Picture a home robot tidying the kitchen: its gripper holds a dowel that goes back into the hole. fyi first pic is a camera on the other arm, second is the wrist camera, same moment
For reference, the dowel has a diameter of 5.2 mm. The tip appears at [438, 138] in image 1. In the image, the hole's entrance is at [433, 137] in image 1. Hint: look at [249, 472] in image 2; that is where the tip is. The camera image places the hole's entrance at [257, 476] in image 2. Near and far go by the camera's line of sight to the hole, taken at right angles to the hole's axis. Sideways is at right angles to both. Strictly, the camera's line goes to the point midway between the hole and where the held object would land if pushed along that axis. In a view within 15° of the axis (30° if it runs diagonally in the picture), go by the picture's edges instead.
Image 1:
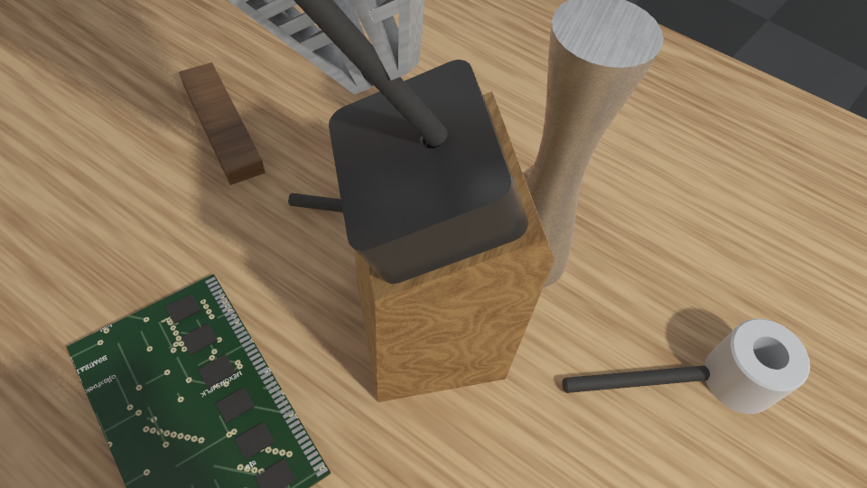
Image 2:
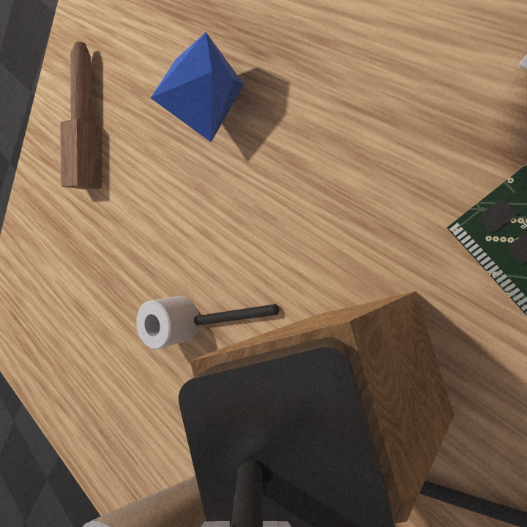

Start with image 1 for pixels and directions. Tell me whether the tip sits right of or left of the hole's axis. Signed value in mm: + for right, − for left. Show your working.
Tip at [438, 138], hole at [433, 137]
Gap along the axis ≈ 0.5 mm
Pushed straight in, it lands at [439, 139]
Its miss has a component of 4.6 px right
Scale that way ≈ 4.29 px/mm
Offset = 4.6 / 4.29 = 1.1 mm
So: 1.1

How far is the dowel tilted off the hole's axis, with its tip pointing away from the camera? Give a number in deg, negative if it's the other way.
-4

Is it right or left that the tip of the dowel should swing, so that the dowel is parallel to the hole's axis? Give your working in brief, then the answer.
Tip at [438, 138]
30 mm back along its center line: [363, 55]
If it were straight, that would be at [389, 46]
The difference has a component of 27.2 px left
At about 5.14 px/mm, that's 27.2 / 5.14 = 5.3 mm
Its back end leans asin(5.3 / 30) = 10° that way, so its tip points right
So: Left

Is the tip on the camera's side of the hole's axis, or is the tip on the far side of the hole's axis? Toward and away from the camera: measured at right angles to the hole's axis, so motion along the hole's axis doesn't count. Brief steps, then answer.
Image 1: tip at [438, 138], hole at [433, 137]
Image 2: tip at [249, 472], hole at [257, 476]
Let g be the gap along the axis, d the offset away from image 1's camera, and s the offset to the right in image 1
s ≈ 1.1 mm
In image 1 it looks -0.8 mm out along the axis: 0.67 g + 0.74 d = -0.8
In image 2 it looks -1.9 mm across the axis (right is positive): 0.75 d - 0.66 s = -1.9
Solving: g = 0.5 mm, d = -1.6 mm
So: Camera's side
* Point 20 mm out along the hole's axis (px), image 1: [402, 80]
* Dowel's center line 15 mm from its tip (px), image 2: [247, 509]
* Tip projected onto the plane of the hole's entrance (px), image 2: [250, 471]
